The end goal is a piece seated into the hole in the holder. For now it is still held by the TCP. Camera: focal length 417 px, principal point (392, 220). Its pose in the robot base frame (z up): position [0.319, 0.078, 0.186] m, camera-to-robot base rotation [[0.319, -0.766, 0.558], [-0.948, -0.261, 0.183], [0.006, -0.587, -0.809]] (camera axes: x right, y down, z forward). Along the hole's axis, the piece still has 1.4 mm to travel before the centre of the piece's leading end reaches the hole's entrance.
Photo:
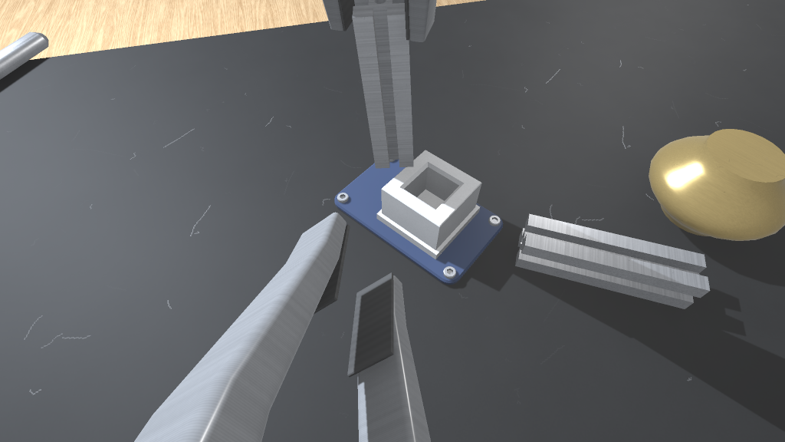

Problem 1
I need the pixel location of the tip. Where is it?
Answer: (394, 153)

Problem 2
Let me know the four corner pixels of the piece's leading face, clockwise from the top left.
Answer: (376, 140), (412, 138), (413, 166), (375, 168)

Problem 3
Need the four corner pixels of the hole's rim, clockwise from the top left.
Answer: (403, 187), (428, 164), (459, 183), (436, 207)

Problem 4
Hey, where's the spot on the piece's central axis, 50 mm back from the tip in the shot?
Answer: (387, 74)

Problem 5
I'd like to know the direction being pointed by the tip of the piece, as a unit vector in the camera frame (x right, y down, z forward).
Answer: [0.07, 0.55, 0.83]

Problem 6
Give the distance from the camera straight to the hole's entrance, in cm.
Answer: 21.4 cm

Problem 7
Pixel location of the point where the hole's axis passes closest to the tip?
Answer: (432, 183)

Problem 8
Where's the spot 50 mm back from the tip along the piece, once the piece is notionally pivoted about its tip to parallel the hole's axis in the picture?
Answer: (395, 71)

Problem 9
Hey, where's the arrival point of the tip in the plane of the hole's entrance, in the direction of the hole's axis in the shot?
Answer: (394, 155)

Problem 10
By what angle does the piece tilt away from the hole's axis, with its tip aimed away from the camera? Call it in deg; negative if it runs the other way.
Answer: 3.0

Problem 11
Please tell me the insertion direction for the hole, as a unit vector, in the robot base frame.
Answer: [0.00, 0.00, -1.00]

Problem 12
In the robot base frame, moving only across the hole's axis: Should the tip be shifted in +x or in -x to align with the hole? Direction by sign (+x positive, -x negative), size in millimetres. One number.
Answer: -14.1

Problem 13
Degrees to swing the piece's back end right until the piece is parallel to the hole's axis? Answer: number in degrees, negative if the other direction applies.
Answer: 4.0

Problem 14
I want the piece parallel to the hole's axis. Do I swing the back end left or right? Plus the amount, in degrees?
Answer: right, 4.0°

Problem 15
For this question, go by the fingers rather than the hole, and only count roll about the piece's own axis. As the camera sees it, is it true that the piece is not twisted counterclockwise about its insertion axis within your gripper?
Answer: No

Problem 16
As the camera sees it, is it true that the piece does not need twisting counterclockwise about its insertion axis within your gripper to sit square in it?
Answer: Yes

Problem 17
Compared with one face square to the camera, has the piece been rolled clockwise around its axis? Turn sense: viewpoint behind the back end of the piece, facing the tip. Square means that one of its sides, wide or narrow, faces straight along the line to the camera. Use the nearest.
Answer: yes

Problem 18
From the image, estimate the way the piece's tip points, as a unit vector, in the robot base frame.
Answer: [0.07, -0.05, -1.00]

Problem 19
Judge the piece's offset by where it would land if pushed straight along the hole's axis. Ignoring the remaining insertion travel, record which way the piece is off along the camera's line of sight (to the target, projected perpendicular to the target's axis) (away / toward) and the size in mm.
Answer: Away, 19.7 mm

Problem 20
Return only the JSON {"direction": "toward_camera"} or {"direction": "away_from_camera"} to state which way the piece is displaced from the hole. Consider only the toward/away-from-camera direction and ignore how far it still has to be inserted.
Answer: {"direction": "away_from_camera"}
